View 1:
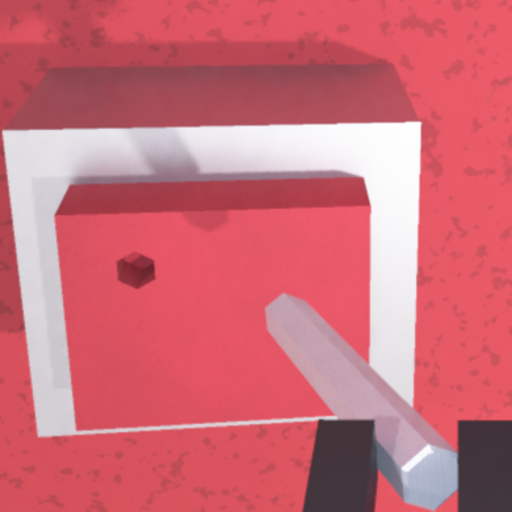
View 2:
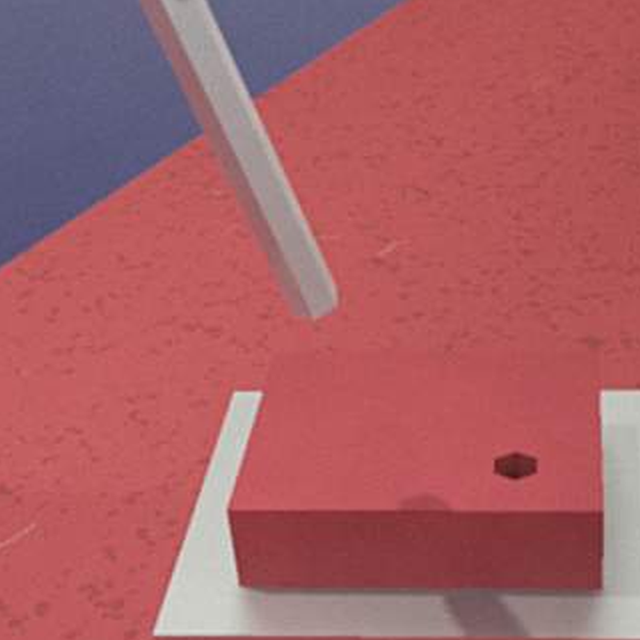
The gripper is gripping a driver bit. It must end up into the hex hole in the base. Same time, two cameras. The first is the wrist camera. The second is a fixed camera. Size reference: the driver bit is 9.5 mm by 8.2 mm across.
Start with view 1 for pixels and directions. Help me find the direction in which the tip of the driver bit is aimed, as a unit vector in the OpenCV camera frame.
[-0.36, -0.12, 0.92]
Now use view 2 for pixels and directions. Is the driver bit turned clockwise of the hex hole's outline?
No.
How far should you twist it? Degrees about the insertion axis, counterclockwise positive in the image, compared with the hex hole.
-3
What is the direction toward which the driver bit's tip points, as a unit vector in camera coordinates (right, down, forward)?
[0.28, 0.66, 0.70]
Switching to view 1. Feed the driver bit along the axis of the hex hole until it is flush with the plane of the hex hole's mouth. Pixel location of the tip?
[282, 229]
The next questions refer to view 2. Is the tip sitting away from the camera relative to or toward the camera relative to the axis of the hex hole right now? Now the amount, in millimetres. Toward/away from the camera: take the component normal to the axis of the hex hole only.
5.3 mm toward
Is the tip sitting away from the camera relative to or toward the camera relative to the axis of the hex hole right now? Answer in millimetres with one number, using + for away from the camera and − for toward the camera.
-5.3
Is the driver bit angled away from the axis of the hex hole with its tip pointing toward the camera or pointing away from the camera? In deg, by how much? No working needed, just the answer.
10° away
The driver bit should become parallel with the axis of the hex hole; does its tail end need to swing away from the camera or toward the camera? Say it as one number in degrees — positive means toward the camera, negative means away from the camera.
-10
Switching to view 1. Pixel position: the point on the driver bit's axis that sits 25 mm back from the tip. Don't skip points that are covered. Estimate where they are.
[318, 351]
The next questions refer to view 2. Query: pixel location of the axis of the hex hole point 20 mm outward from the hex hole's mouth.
[513, 383]
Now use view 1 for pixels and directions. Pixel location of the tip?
[285, 314]
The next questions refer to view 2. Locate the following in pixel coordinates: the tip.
[316, 305]
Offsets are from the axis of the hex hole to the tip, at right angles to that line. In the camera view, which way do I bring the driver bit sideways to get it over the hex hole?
To the right
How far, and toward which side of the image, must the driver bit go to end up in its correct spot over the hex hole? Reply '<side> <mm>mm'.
right 36.1mm
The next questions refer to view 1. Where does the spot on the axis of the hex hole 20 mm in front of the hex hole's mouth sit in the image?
[125, 309]
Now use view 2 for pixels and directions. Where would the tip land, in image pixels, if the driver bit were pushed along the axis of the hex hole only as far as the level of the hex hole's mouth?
[337, 493]
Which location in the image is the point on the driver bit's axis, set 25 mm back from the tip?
[266, 199]
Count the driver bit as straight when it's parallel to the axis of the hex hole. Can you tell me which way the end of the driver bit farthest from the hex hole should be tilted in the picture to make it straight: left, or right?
Right
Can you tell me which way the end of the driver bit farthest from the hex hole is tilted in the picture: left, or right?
Left
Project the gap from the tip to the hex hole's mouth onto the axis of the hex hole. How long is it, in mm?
43.1 mm
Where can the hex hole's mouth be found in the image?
[515, 465]
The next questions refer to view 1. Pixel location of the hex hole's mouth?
[136, 270]
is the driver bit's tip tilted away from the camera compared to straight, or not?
yes
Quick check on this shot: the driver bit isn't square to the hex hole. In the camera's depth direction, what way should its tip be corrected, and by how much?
Toward the camera, 14°
